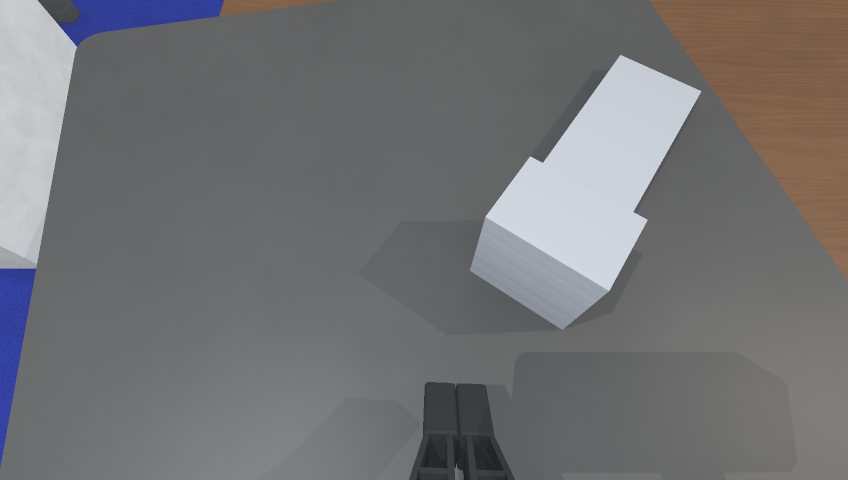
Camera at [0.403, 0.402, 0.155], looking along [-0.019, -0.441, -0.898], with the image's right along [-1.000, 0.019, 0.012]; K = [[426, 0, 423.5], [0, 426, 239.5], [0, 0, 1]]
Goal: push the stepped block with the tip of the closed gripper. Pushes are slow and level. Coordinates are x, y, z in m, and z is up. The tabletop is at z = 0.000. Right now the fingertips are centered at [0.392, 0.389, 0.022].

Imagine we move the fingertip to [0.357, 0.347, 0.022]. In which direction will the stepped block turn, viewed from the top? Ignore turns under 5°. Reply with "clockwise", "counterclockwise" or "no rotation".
no rotation
